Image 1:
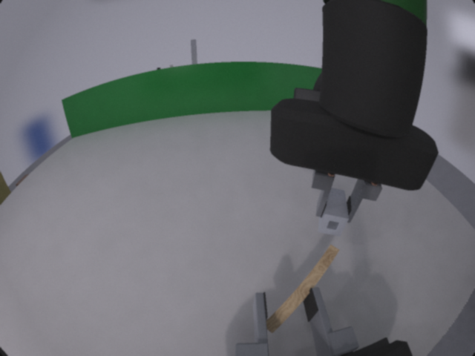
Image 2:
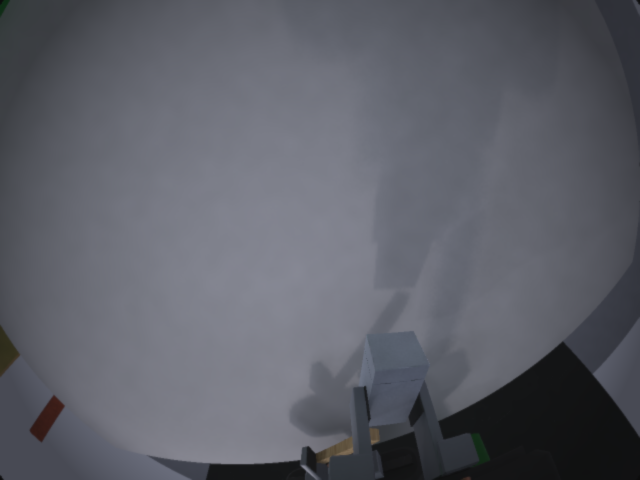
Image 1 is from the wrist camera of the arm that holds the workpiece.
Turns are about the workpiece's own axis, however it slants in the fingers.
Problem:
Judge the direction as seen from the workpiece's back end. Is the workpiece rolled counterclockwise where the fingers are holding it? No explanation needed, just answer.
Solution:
yes
